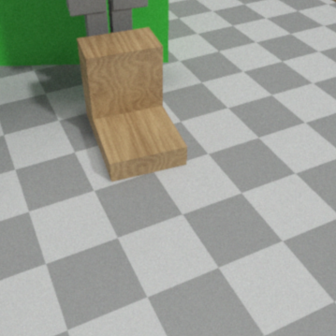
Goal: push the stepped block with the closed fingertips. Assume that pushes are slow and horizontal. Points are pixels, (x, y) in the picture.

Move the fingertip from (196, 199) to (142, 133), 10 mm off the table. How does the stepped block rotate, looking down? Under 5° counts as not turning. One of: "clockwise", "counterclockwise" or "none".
none
